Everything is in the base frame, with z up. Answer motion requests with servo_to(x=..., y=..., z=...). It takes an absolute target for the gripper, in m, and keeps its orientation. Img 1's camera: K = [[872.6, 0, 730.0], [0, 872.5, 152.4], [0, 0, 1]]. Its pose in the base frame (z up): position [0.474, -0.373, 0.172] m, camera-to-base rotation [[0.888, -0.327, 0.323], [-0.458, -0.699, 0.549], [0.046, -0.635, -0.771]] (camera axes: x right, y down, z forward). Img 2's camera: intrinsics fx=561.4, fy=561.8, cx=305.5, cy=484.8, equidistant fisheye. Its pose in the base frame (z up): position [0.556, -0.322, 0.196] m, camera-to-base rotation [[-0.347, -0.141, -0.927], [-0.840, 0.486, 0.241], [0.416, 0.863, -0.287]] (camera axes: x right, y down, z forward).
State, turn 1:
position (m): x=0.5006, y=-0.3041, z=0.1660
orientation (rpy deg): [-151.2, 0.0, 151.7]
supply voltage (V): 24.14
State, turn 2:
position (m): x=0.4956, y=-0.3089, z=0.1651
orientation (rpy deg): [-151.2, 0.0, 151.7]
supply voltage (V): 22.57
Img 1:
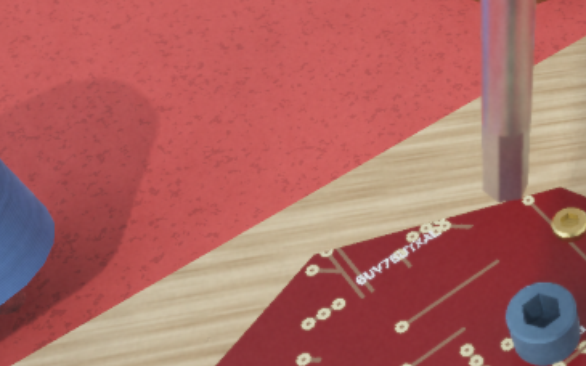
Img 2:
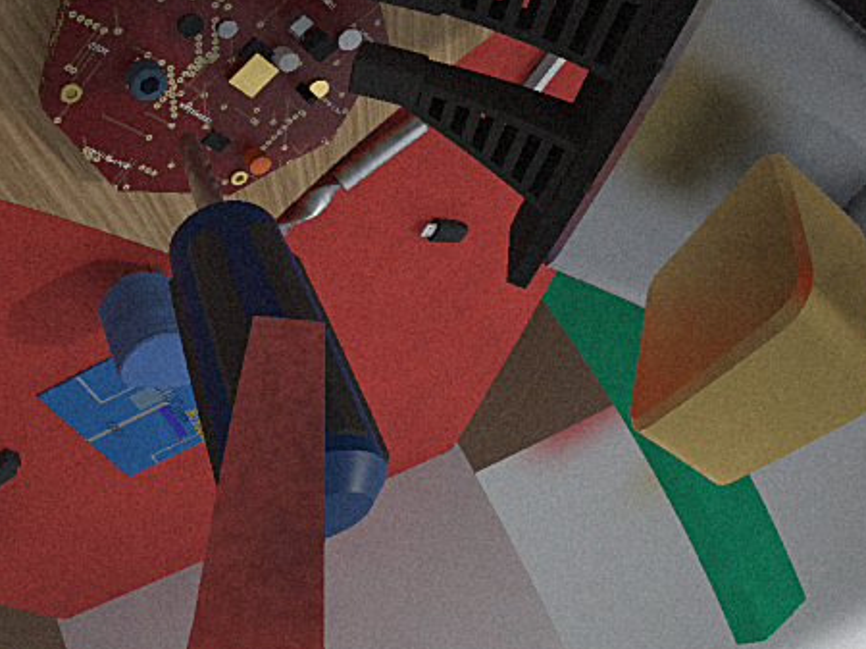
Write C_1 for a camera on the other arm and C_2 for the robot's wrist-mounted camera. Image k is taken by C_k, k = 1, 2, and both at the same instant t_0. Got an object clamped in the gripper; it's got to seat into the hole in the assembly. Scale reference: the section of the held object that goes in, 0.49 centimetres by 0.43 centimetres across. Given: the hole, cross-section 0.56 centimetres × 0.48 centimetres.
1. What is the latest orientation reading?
[-151.2, 0.0, 151.7]

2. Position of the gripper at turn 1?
x=0.5006, y=-0.3041, z=0.1660

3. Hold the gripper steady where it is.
servo_to(x=0.4956, y=-0.3089, z=0.1651)
